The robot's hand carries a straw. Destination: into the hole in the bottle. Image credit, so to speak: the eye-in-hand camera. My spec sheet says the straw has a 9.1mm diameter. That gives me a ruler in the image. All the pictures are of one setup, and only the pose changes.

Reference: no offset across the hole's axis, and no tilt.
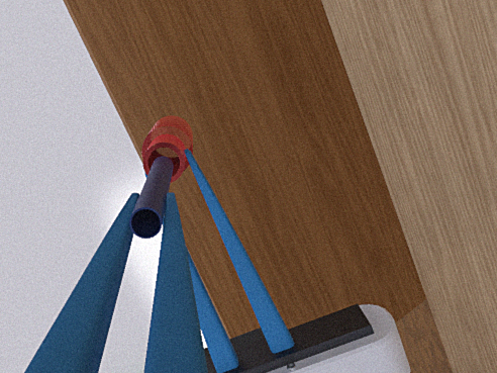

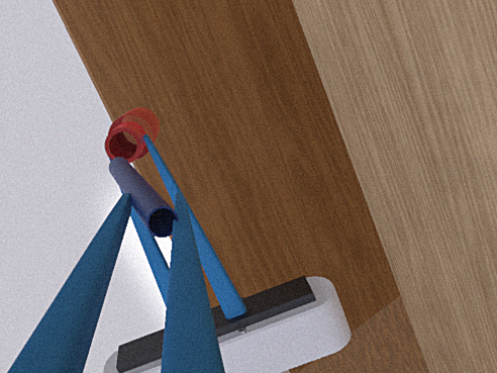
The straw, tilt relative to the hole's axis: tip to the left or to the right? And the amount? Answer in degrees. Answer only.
left, 15.5°

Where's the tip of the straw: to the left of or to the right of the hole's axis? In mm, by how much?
right, 4.0 mm

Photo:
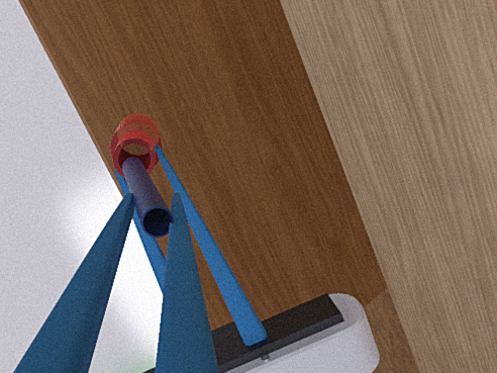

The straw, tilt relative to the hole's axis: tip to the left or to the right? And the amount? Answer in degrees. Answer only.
left, 6.1°

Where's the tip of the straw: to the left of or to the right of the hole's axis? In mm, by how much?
left, 0.6 mm
